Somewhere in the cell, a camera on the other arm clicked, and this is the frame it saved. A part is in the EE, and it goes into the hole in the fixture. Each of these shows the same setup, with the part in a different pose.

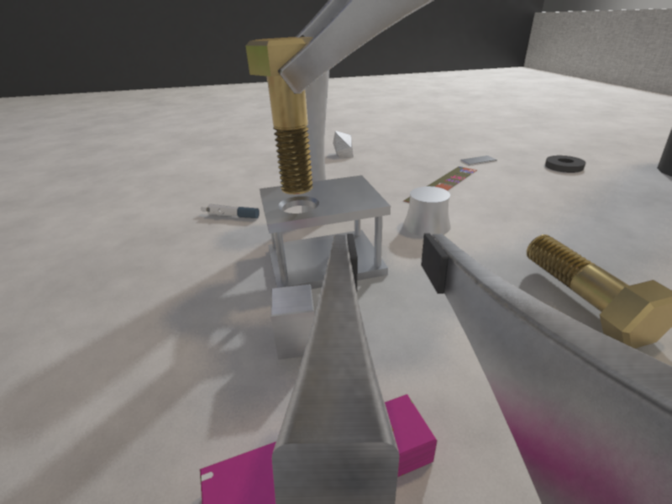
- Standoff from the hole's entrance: 10 mm

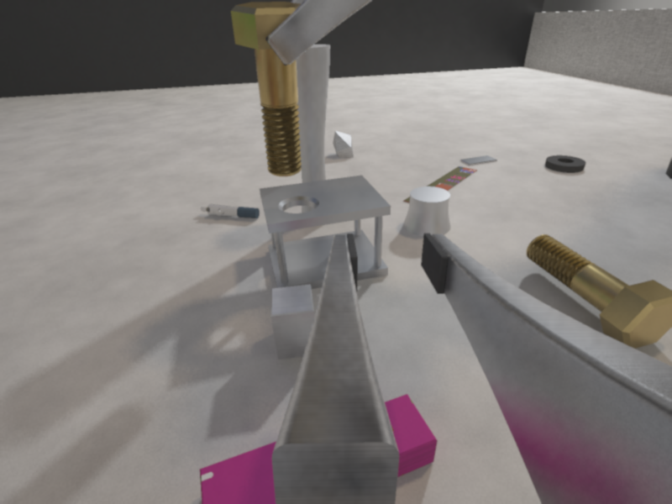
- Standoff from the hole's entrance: 25 mm

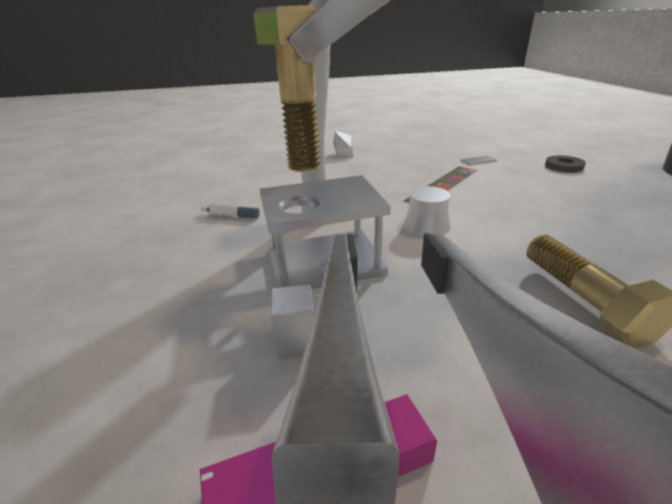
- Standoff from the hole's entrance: 23 mm

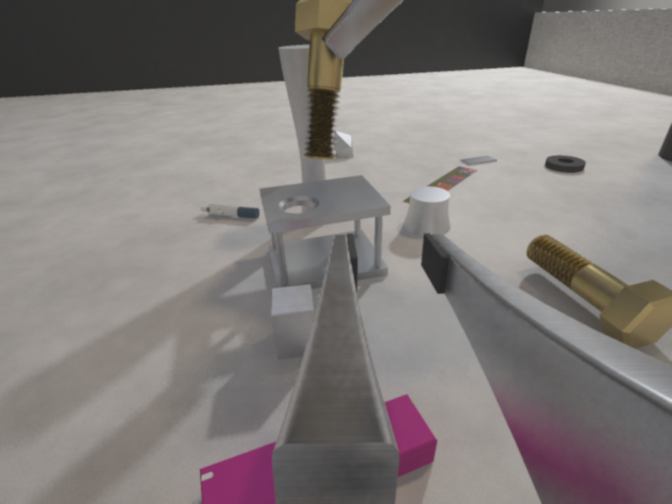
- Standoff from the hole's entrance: 27 mm

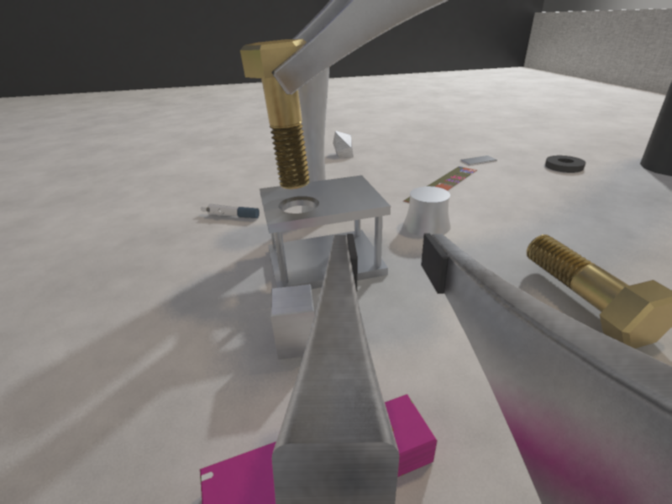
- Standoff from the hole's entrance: 9 mm

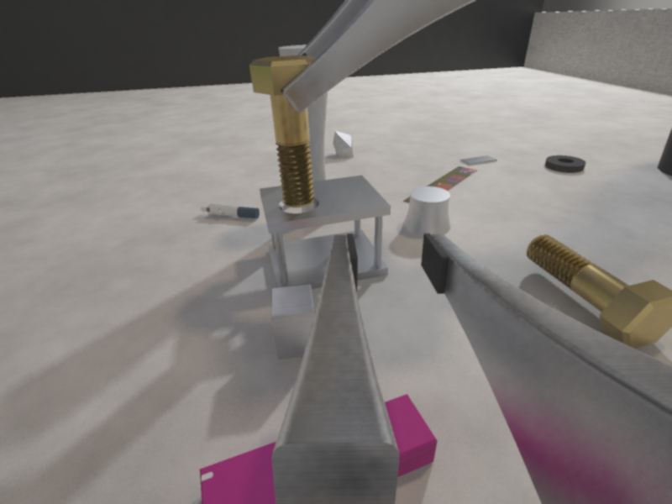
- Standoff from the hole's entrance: 2 mm

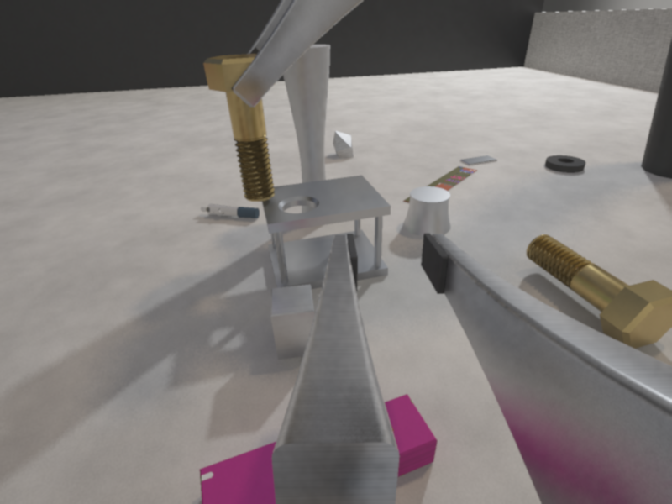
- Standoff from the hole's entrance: 3 mm

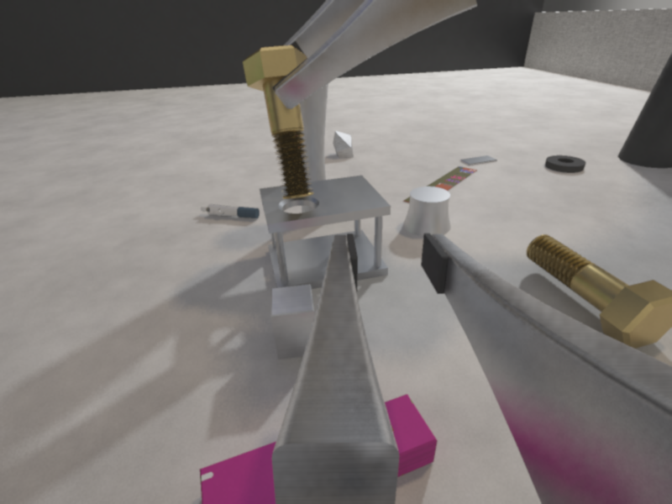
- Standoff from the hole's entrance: 7 mm
